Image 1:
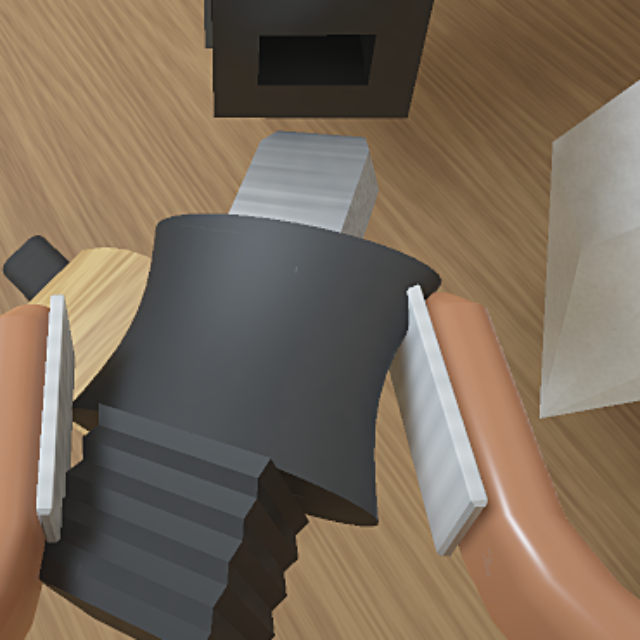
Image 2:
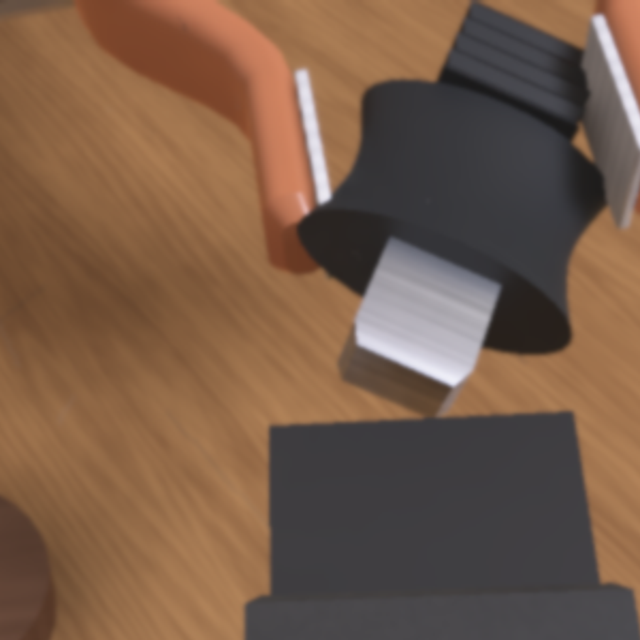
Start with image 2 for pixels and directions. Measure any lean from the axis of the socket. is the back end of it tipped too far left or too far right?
right
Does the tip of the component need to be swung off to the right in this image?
Yes.
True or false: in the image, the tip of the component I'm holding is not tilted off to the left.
False
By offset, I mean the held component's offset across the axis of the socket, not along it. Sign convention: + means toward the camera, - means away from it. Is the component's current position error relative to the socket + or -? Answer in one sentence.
The error is -.
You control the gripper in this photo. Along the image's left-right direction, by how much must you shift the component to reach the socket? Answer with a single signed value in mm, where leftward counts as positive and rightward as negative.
-0.8 mm
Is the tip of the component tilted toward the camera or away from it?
toward
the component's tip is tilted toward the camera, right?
yes
